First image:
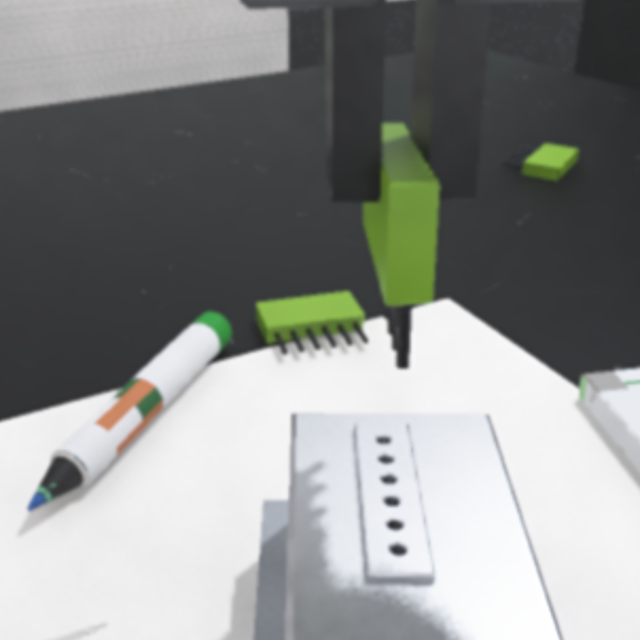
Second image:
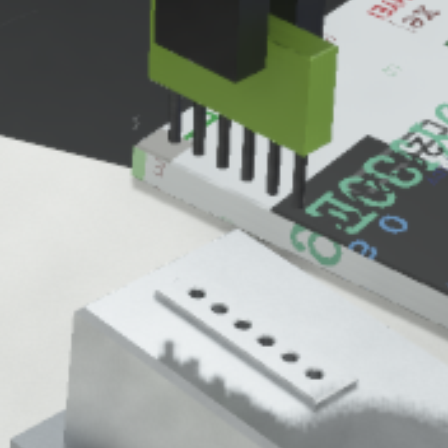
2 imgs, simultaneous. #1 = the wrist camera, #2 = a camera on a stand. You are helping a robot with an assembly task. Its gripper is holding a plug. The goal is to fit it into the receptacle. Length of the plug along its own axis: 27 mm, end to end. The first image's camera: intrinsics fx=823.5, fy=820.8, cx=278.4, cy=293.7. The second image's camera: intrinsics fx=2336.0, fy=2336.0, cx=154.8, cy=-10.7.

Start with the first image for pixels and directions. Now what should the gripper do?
Tilt the plug's top 3 deg toward the viewer, pivoting on its lower end. Move the plug 1 mm to the right and 7 mm toward the viewer. Then push it straight in.
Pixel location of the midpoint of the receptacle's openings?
(390, 489)
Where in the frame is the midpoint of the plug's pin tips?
(391, 325)
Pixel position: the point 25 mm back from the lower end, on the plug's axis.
(397, 165)
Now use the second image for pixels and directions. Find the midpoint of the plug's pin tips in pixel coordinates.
(234, 172)
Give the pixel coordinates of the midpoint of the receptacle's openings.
(254, 332)
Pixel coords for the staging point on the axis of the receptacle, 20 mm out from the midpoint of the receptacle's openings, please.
(267, 226)
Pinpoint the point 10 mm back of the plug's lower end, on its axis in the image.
(237, 115)
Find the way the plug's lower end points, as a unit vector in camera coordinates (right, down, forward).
[-0.03, 0.89, 0.46]
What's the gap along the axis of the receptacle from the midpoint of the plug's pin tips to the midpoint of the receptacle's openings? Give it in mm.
26 mm
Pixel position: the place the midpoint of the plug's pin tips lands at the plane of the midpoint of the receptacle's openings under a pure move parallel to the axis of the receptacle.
(218, 310)
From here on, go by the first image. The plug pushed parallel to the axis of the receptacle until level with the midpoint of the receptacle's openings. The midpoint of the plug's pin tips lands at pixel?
(383, 459)
